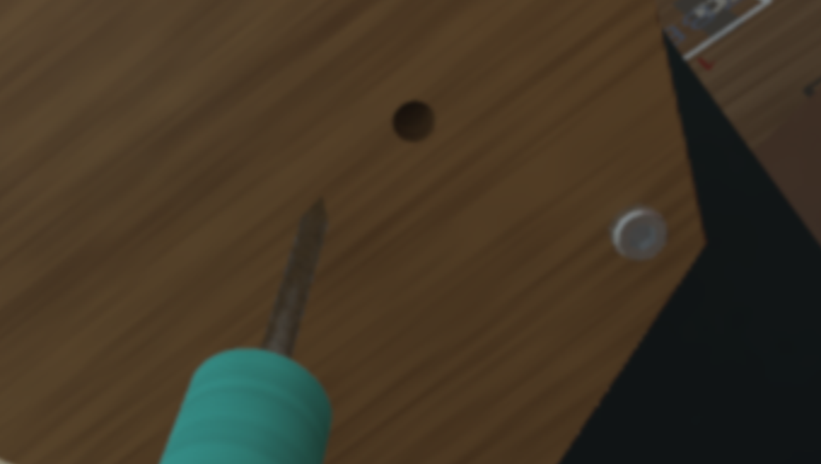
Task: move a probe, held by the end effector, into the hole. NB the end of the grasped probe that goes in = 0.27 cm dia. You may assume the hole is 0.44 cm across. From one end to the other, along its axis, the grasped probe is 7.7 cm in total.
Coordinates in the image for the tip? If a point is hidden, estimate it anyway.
(321, 198)

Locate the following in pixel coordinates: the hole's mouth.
(414, 121)

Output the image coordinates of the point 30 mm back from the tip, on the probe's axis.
(253, 428)

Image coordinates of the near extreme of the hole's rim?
(407, 101)

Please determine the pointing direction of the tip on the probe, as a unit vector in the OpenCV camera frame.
[0.20, -0.41, 0.89]

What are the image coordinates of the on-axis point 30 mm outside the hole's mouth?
(481, 256)

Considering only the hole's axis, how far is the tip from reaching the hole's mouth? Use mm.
1 mm

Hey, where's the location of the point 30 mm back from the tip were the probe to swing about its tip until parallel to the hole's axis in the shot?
(355, 362)

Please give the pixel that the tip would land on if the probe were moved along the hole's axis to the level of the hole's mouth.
(320, 192)

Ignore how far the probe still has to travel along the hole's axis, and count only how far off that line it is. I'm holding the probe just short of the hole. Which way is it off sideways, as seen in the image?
Left.

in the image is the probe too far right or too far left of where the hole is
too far left

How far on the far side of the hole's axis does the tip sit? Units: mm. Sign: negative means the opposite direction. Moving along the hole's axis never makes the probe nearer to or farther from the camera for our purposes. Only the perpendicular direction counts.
4

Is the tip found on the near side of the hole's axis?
no

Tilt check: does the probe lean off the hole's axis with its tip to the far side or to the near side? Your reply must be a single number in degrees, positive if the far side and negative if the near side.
-7

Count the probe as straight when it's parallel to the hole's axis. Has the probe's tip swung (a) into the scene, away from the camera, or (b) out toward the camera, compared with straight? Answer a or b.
b

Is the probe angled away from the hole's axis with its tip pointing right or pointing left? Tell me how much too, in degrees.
right, 17°

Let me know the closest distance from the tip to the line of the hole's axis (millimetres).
12 mm
